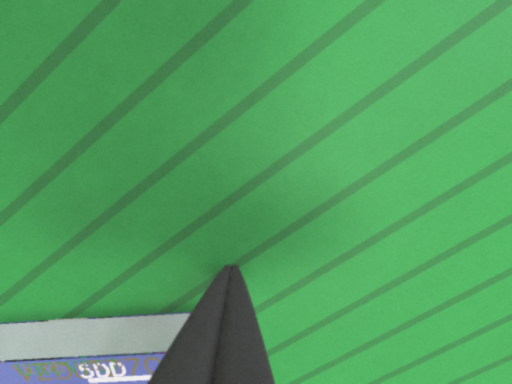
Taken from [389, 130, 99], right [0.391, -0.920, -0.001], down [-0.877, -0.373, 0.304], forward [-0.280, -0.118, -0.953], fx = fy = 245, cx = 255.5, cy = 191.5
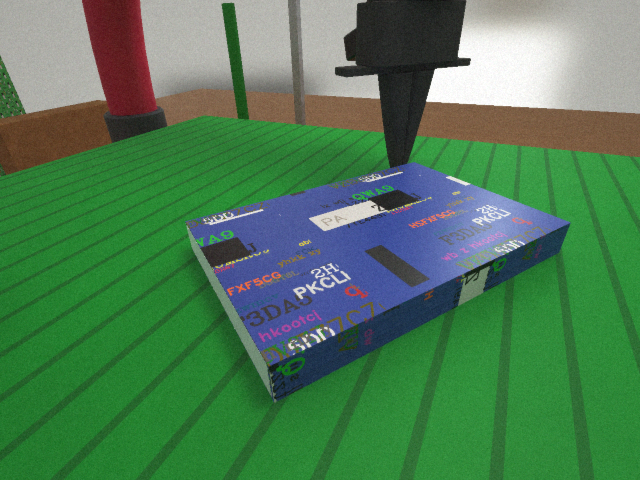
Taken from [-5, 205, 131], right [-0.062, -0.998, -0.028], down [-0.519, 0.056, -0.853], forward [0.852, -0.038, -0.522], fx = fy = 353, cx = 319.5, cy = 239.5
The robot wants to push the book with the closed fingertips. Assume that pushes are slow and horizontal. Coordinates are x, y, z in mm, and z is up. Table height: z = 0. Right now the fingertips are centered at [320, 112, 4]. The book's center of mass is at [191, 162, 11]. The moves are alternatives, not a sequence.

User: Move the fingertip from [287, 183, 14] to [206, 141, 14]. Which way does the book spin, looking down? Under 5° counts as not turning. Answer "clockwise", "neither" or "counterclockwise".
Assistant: clockwise

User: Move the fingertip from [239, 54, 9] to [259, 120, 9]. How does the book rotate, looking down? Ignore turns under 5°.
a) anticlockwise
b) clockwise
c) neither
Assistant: a

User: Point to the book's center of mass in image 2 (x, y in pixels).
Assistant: [370, 236]
